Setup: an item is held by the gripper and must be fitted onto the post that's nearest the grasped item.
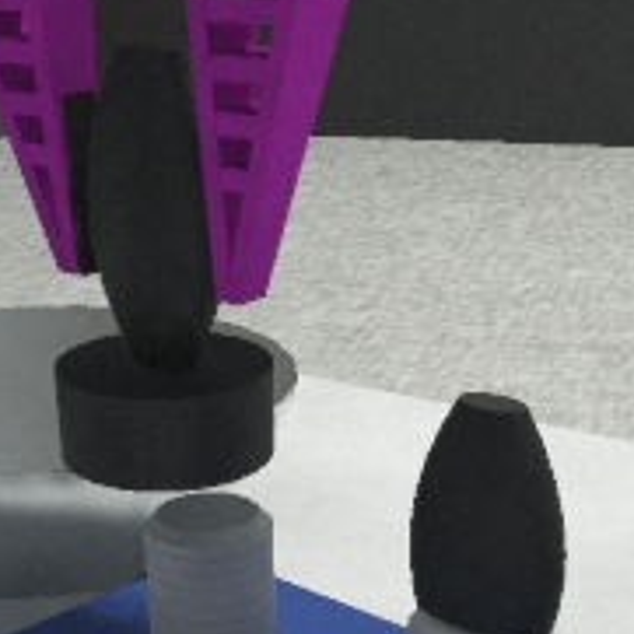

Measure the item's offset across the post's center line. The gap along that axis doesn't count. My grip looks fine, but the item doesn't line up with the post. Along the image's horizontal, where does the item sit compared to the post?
To the left of it.
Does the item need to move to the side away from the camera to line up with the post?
Yes
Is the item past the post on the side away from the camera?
No
